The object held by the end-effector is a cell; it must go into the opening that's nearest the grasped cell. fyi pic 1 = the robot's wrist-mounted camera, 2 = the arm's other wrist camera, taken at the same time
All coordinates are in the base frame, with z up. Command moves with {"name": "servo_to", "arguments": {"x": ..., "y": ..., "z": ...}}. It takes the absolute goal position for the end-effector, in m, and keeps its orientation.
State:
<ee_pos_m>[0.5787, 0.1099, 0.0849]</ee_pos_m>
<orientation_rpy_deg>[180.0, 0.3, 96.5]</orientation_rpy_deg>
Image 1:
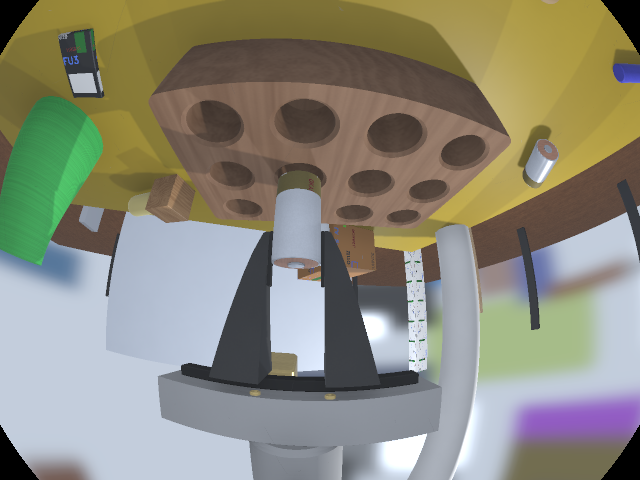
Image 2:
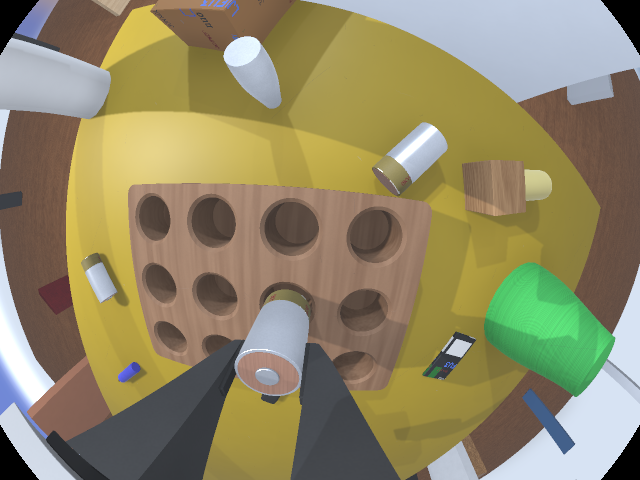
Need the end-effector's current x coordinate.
0.5787 m
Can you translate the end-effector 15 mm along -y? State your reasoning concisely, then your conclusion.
Now at [0.5787, 0.1099, 0.0849]
Move by [0.0000, -0.0150, 0.0000]
x: 0.5787 + 0.0000 = 0.5787
y: 0.1099 - 0.0150 = 0.0949
z: 0.0849 + 0.0000 = 0.0849
=> {"name": "servo_to", "arguments": {"x": 0.5787, "y": 0.0949, "z": 0.0849}}
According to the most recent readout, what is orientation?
[180.0, 0.3, 96.5]
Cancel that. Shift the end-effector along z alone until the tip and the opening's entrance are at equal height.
{"name": "servo_to", "arguments": {"x": 0.5787, "y": 0.1099, "z": 0.0822}}
